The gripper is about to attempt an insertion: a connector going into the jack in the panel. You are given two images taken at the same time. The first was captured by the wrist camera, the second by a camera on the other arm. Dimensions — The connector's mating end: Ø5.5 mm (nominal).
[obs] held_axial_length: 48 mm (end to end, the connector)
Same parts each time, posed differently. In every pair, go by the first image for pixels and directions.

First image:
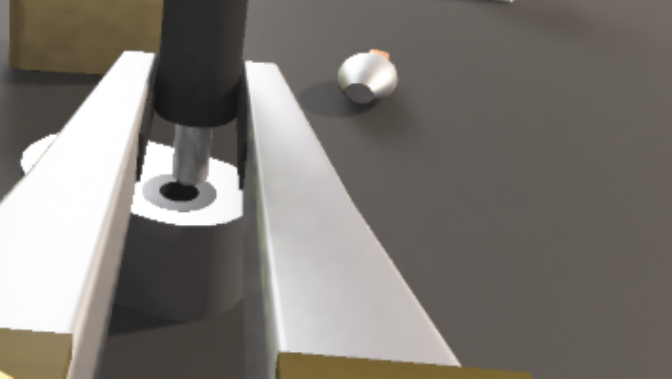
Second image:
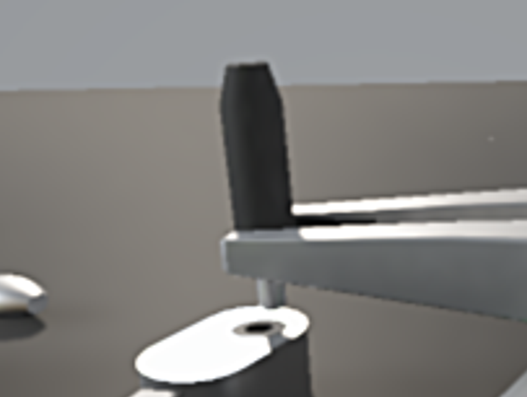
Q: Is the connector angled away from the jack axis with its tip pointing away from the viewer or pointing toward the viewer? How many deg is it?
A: 1° toward
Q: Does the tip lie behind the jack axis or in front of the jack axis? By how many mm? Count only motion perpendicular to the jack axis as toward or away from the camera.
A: 3.0 mm in front
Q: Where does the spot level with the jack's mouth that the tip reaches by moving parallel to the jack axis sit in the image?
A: (187, 202)

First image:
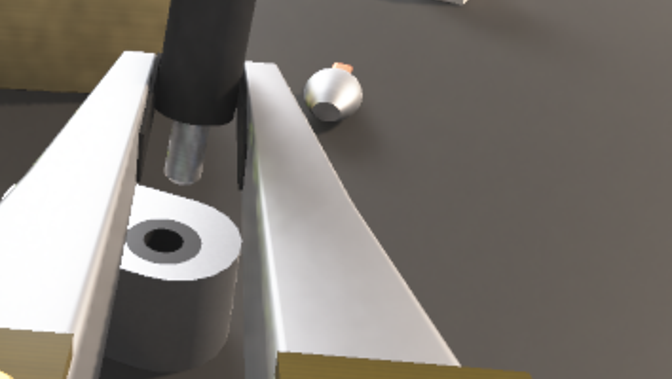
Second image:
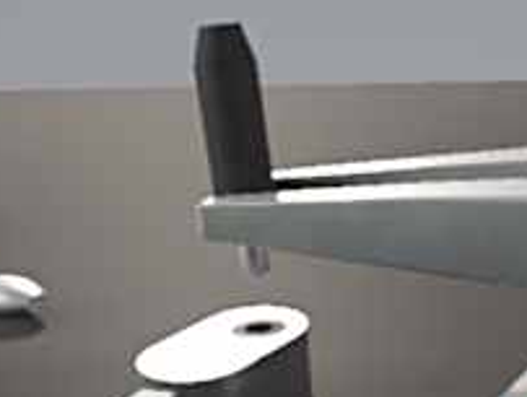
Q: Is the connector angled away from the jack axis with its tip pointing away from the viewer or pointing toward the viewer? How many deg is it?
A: 5° toward
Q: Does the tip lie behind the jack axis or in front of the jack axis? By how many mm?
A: 0.1 mm behind
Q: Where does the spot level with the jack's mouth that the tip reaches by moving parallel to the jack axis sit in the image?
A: (174, 241)

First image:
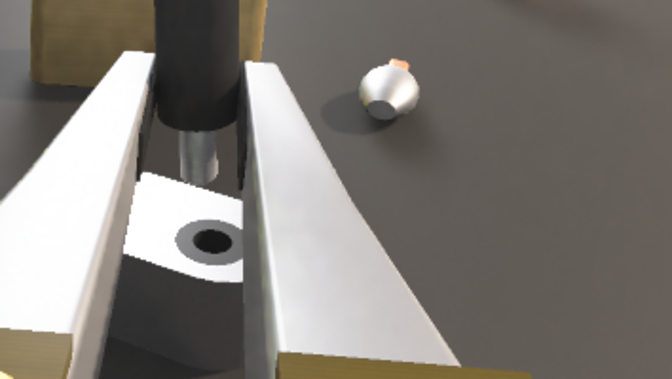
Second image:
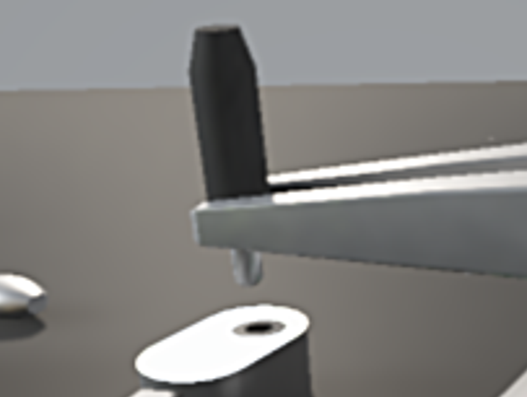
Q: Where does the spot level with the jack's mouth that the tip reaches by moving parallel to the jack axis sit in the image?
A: (193, 239)
